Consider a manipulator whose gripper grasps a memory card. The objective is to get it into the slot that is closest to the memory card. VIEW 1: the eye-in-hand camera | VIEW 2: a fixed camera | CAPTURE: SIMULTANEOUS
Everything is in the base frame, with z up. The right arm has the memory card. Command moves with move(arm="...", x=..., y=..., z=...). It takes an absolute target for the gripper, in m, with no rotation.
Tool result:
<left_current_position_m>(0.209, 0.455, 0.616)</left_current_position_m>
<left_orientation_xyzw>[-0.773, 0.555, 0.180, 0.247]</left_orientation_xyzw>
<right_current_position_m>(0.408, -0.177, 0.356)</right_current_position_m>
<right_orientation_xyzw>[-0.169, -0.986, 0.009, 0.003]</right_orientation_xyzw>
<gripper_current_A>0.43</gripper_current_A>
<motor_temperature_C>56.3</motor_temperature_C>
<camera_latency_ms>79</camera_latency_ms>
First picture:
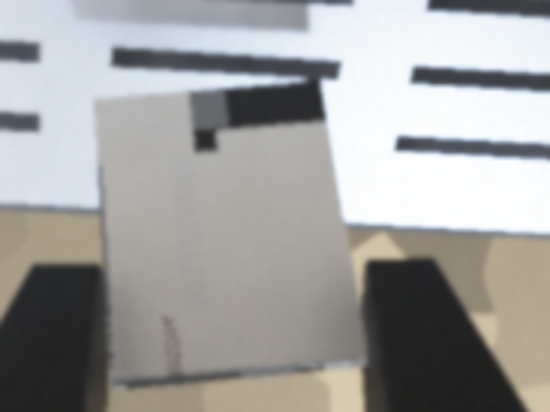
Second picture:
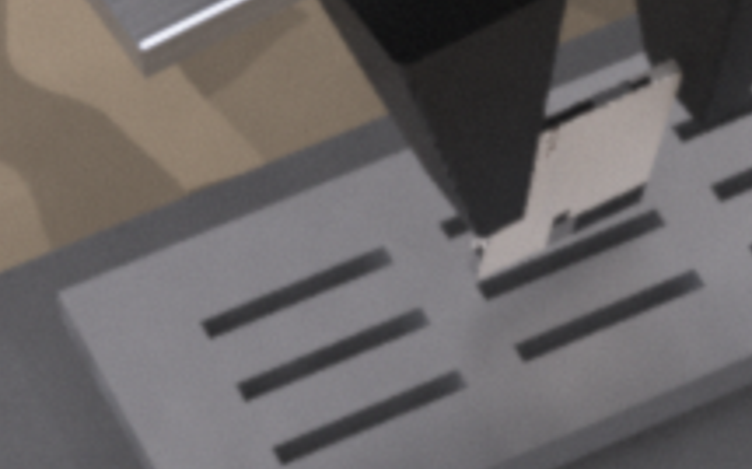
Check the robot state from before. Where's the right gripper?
(0.408, -0.177, 0.356)
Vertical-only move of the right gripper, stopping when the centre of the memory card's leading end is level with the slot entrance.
move(arm="right", x=0.408, y=-0.177, z=0.351)
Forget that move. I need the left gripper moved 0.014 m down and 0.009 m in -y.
move(arm="left", x=0.209, y=0.446, z=0.602)
